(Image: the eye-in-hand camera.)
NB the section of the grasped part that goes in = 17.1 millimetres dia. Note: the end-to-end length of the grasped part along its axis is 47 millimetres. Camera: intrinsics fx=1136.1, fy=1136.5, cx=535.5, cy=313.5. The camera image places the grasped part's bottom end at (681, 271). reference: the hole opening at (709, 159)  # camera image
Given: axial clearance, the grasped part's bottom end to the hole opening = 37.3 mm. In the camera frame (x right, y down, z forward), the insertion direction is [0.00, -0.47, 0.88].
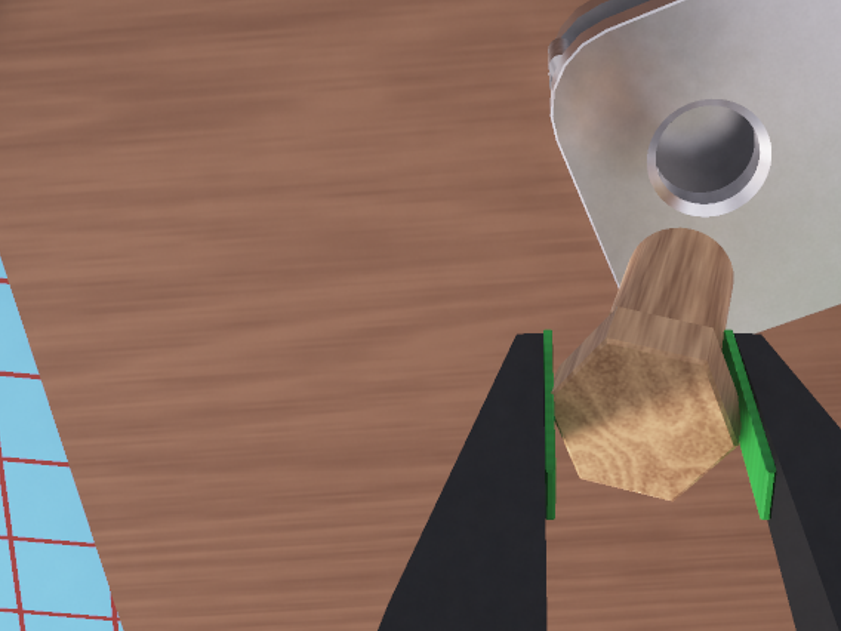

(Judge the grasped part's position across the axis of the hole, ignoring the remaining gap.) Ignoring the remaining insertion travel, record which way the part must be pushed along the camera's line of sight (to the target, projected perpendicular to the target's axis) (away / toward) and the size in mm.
Toward, 2.1 mm
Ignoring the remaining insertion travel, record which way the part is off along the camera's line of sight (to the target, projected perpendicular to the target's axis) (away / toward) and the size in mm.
Away, 2.1 mm
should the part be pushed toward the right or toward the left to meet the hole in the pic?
toward the right
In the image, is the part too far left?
Yes
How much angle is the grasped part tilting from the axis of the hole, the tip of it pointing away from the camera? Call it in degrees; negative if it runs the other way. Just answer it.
5
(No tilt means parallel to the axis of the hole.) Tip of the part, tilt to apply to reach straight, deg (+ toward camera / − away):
5°
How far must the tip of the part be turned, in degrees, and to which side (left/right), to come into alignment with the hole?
12 degrees, left
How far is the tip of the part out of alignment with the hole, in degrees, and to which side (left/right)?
12 degrees, right
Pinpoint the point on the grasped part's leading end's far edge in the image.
(692, 306)
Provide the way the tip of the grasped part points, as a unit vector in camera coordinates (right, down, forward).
[0.22, -0.45, 0.87]
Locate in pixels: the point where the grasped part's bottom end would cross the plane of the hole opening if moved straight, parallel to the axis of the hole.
(659, 186)
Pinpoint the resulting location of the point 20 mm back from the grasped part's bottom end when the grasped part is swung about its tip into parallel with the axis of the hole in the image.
(696, 331)
